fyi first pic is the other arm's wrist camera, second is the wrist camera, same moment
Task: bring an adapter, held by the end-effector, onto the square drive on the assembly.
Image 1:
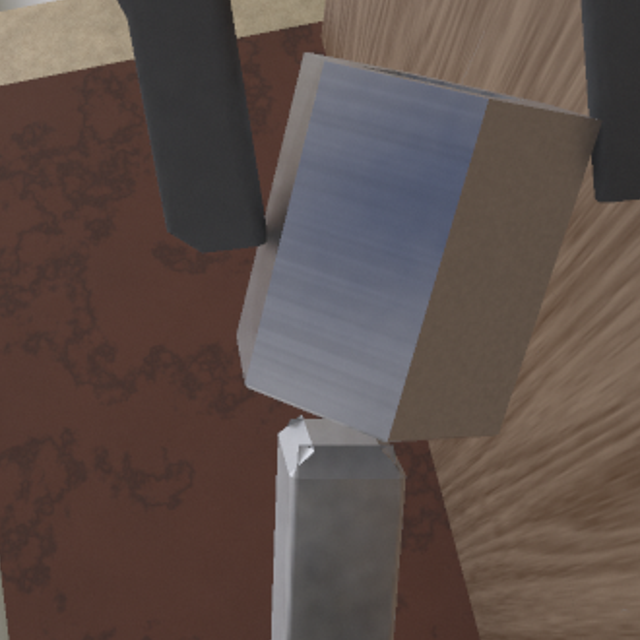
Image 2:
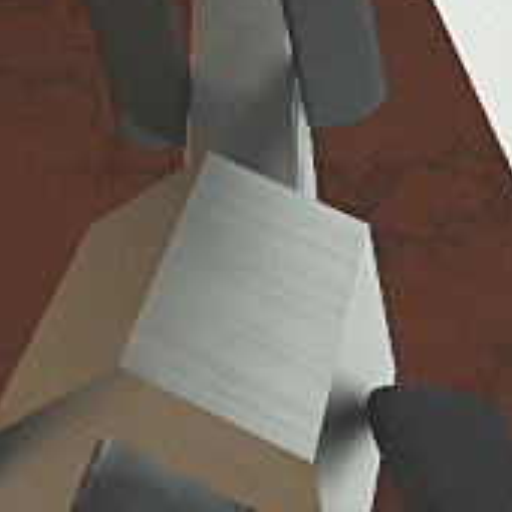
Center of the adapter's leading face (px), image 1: (358, 385)
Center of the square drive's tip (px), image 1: (340, 432)
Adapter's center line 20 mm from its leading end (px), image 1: (429, 134)
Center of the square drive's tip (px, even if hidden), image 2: (256, 301)
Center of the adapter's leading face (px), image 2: (239, 293)
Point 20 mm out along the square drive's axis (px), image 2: (262, 490)
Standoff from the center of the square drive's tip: 0.0060 m
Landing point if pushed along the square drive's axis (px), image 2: (239, 246)
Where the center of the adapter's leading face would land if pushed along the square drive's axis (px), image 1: (354, 455)
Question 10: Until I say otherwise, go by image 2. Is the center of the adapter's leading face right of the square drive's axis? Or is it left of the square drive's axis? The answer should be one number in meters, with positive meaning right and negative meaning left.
-0.0011
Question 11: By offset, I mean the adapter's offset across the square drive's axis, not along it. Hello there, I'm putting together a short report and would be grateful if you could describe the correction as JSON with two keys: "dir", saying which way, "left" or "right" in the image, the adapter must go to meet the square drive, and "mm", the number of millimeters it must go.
{"dir": "right", "mm": 1.1}
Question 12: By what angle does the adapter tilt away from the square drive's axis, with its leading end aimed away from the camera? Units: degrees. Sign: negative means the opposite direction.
-1
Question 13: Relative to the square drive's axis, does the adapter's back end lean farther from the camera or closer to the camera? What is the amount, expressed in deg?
Farther, 1°
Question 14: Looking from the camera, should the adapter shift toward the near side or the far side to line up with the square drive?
Far side
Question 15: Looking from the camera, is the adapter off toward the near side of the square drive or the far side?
Near side
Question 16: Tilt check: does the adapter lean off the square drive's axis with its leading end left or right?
Right
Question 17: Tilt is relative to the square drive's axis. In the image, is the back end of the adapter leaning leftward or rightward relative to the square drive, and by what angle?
Leftward, 12°
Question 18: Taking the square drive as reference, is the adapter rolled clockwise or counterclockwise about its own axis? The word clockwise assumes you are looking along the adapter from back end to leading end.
Clockwise
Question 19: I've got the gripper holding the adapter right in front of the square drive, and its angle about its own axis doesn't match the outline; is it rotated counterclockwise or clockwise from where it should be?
It's rotated 31° clockwise from where it should be.
